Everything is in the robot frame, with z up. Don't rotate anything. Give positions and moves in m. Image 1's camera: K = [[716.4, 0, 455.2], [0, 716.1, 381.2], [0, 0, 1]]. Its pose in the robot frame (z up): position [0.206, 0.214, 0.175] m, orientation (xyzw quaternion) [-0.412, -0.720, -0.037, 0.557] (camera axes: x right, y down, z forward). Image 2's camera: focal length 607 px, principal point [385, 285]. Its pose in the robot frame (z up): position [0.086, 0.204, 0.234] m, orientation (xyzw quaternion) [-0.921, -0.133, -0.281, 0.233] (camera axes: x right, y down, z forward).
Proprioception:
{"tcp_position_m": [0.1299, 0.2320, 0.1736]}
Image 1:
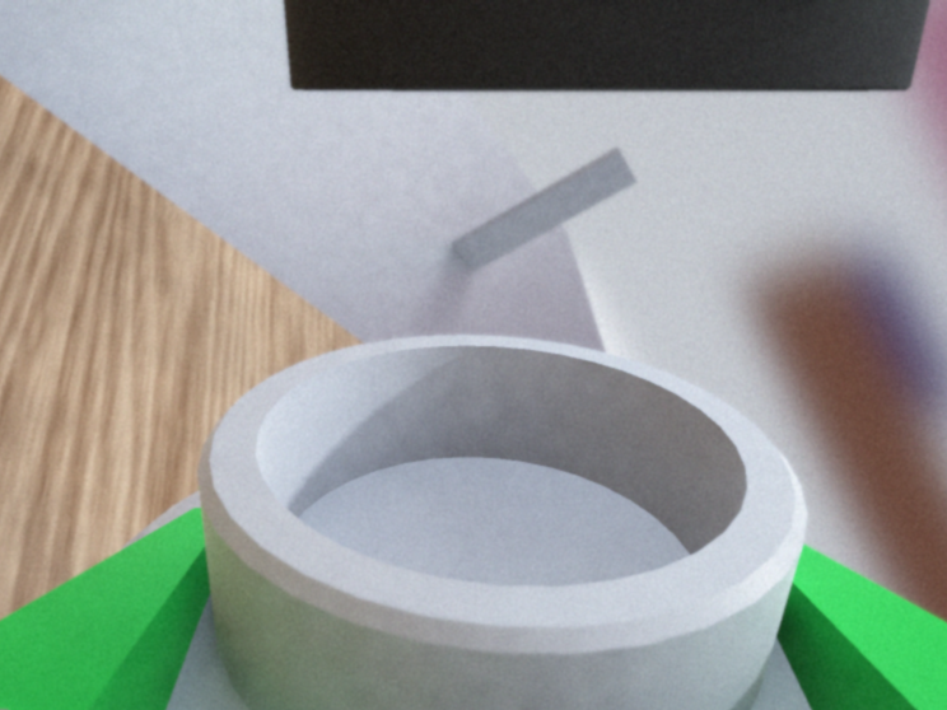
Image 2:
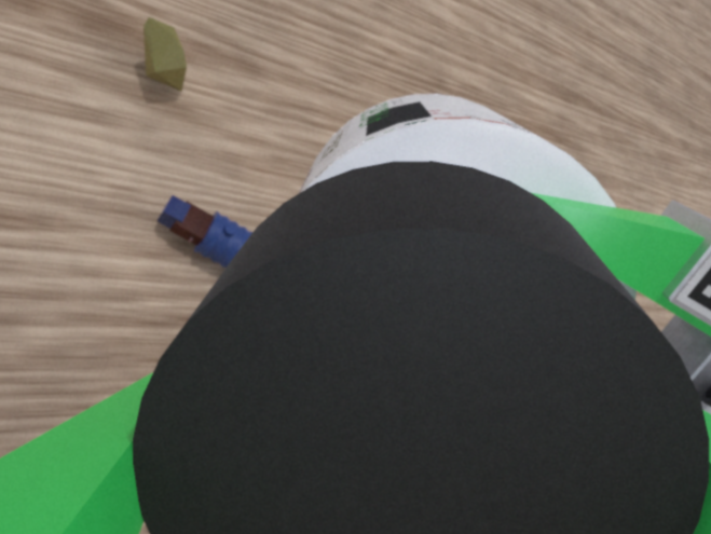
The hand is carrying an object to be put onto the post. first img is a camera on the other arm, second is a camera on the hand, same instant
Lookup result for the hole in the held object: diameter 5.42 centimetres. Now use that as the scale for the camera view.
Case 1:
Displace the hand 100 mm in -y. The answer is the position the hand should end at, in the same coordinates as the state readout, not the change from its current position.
[0.1299, 0.1320, 0.1736]

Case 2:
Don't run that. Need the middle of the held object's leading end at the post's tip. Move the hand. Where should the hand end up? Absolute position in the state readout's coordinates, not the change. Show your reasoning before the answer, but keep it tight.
Now at [0.1299, 0.2320, 0.1736]
Move by [0.0254, 0.0149, -0.0187]
x: 0.1299 + 0.0254 = 0.1553
y: 0.2320 + 0.0149 = 0.2469
z: 0.1736 - 0.0187 = 0.1549
So: [0.1553, 0.2469, 0.1549]
